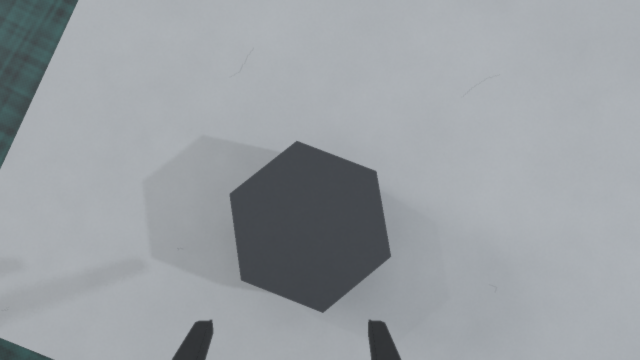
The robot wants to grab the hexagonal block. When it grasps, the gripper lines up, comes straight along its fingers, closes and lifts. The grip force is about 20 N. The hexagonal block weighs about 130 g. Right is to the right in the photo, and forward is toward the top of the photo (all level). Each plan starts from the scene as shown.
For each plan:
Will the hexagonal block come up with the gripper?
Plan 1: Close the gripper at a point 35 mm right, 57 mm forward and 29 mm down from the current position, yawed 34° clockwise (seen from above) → No
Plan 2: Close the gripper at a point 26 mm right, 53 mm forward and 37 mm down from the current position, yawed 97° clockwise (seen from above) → No
